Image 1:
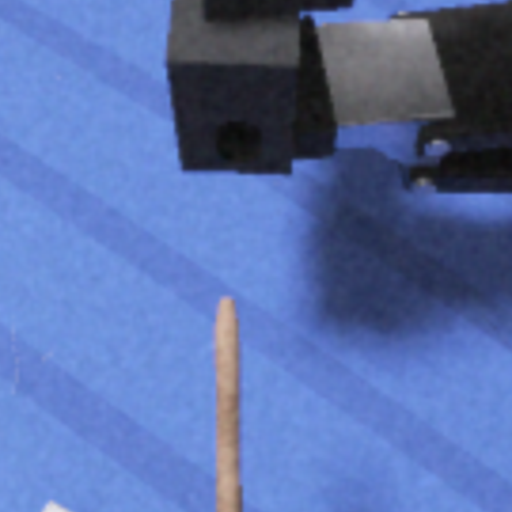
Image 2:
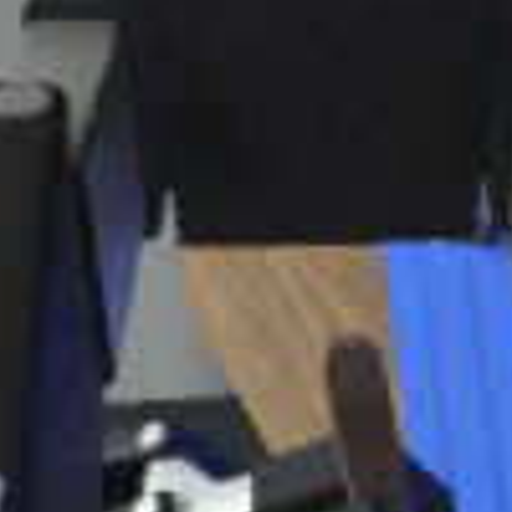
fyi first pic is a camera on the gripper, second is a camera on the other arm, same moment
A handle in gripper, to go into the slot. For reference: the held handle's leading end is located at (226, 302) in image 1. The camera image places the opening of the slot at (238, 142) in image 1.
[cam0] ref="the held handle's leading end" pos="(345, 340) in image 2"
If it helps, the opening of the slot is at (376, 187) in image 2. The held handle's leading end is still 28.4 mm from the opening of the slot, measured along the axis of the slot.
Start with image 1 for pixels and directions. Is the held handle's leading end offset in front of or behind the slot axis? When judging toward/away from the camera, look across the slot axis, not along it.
In front
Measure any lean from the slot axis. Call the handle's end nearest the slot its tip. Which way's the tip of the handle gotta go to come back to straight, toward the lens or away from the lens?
Away
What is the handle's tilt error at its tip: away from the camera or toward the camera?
The tip is off by 7° toward the camera.
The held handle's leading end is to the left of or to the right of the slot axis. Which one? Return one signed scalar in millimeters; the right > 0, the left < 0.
0
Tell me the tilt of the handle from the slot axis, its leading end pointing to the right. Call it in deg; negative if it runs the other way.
-4
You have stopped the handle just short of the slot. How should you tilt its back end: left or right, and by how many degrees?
Left, 4°
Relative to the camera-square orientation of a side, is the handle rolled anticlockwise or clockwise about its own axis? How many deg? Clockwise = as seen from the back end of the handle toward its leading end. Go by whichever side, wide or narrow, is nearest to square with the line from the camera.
Unclear from this view: somewhere between 4° clockwise and 26° anticlockwise. A closer look or another angle would help.
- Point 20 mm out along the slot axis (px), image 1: (231, 258)
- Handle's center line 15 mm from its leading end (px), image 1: (228, 409)
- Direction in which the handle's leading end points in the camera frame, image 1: [-0.01, -0.99, 0.16]
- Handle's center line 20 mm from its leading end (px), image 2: (365, 430)
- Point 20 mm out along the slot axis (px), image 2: (374, 298)
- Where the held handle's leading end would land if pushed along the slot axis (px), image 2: (344, 188)
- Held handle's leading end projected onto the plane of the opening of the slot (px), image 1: (238, 130)
